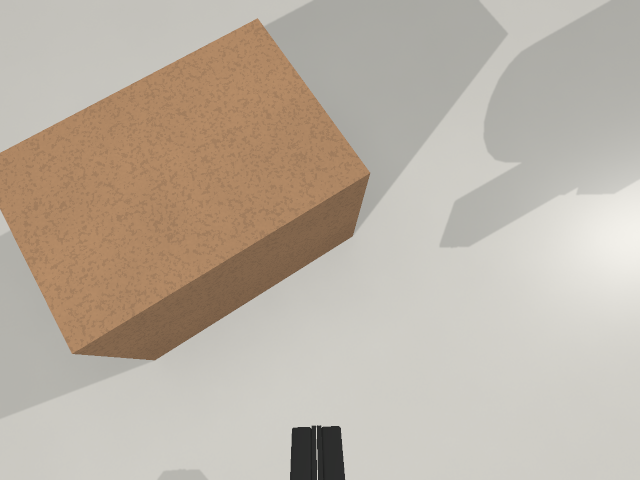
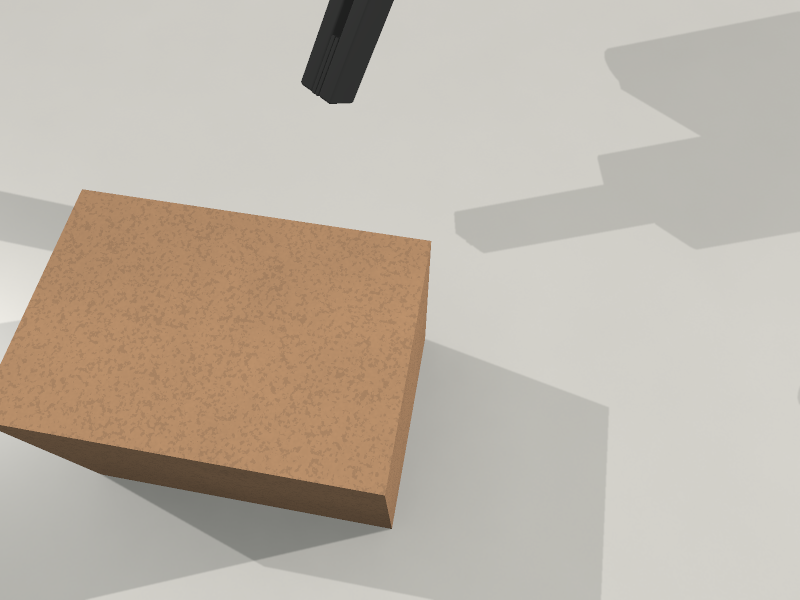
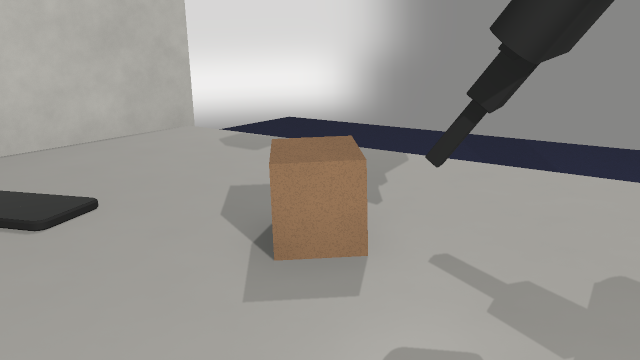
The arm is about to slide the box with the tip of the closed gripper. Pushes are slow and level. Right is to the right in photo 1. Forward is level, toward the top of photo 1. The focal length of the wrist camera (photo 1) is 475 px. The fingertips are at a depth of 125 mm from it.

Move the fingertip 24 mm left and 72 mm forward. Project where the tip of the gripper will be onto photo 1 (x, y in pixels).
(239, 184)

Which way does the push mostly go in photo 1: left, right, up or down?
up

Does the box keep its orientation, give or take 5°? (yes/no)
no
